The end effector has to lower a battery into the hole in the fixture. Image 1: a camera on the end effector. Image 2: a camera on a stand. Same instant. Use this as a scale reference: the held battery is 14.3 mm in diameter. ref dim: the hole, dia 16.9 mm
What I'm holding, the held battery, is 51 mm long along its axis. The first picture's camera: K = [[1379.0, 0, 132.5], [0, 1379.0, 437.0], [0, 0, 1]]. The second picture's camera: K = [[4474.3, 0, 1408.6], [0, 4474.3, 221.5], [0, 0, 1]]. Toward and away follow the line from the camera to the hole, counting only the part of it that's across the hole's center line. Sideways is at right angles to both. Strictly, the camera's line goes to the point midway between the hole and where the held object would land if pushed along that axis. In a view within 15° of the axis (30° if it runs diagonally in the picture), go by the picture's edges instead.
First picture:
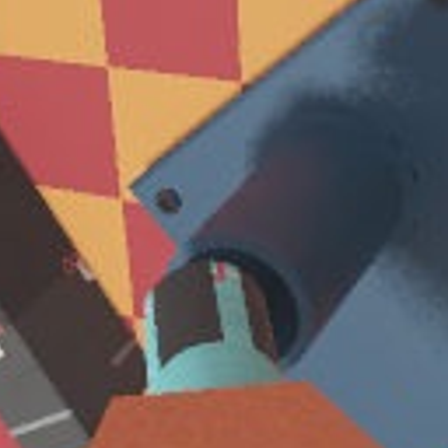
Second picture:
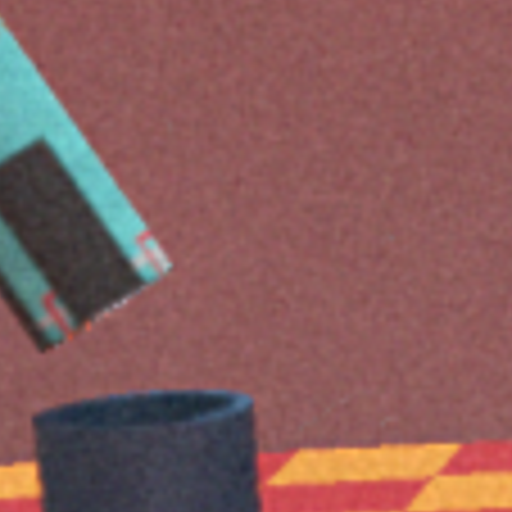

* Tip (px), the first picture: (204, 313)
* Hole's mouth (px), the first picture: (236, 308)
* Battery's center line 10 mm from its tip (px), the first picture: (211, 362)
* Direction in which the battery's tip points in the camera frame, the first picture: [-0.04, -0.61, 0.79]
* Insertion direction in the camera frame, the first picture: [0.47, -0.56, 0.68]
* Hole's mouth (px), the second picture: (143, 409)
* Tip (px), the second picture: (109, 312)
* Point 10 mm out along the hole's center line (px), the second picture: (134, 305)
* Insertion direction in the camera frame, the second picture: [0.04, 0.99, 0.15]
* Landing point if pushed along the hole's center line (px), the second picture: (118, 421)
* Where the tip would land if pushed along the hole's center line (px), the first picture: (241, 270)
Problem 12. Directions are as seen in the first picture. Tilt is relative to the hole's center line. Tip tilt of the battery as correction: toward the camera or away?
As correction, the tip should be tilted 18° toward the camera.
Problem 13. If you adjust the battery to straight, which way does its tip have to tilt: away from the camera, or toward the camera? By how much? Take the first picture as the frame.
Toward the camera, 18 degrees
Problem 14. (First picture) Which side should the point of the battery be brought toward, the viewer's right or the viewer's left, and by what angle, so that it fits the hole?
The viewer's right, 25°
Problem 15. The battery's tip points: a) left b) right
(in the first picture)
a
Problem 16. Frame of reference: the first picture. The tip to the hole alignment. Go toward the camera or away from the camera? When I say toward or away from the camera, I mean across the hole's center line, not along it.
Away
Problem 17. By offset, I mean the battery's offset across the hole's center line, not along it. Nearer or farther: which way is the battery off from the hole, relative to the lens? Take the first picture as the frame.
Nearer
